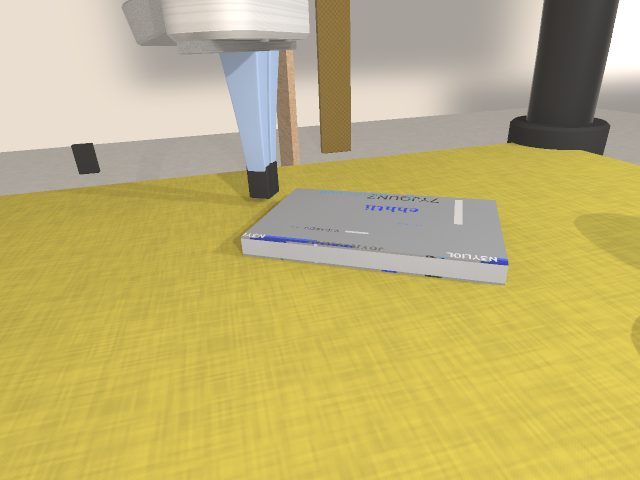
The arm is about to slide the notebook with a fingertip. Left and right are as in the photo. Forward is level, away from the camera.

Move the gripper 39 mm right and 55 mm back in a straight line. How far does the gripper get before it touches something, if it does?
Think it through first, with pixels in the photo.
Path of the gripper's tip: (264, 194) to (321, 223)
Height above the table: 6 mm to 6 mm
After 19 mm, a finger hits the notebook at (292, 192).
Answer: About 19 mm
